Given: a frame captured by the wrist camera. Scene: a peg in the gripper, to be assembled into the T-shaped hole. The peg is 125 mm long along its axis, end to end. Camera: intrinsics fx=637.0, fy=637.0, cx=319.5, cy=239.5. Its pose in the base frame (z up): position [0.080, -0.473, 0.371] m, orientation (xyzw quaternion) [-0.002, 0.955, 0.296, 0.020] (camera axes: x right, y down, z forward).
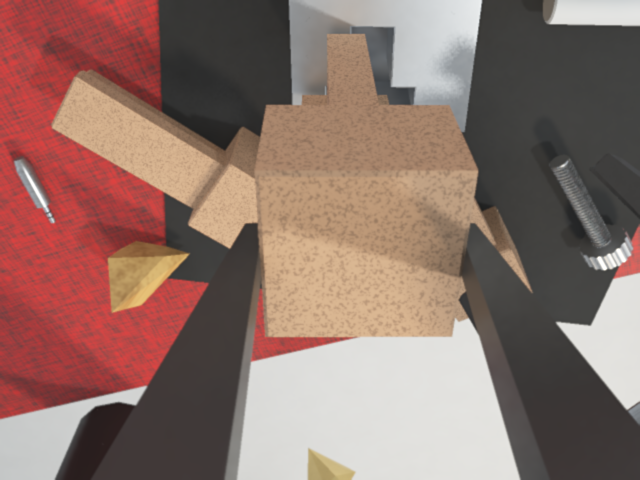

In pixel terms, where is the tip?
x=344, y=76
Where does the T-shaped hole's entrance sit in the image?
x=371, y=73
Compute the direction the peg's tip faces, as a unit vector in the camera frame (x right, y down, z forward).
[0.00, -0.56, 0.83]
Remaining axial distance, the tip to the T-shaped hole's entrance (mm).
5.1 mm
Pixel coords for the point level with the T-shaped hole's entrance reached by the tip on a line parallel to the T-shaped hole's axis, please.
x=344, y=72
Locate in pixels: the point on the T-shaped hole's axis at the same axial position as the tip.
x=371, y=77
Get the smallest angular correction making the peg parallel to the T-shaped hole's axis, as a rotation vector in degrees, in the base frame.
[-1, 2, 0]
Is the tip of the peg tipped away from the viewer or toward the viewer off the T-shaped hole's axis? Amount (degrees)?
0°
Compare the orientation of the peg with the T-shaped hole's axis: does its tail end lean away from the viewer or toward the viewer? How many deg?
0°
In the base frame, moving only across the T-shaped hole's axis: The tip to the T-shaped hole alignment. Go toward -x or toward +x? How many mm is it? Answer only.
10.4 mm -x
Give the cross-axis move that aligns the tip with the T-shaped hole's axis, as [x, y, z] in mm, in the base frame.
[-10.4, 0.4, 0.0]
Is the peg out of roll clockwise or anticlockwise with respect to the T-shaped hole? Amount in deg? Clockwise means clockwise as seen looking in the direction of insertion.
0°
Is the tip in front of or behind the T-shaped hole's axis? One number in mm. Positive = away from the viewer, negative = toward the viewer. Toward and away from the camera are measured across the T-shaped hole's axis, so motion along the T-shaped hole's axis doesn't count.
-1.0
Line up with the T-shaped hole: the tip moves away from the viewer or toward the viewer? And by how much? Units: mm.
1.0 mm away
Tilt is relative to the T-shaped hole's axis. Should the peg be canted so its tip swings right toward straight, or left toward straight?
Right
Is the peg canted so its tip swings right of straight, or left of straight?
Left
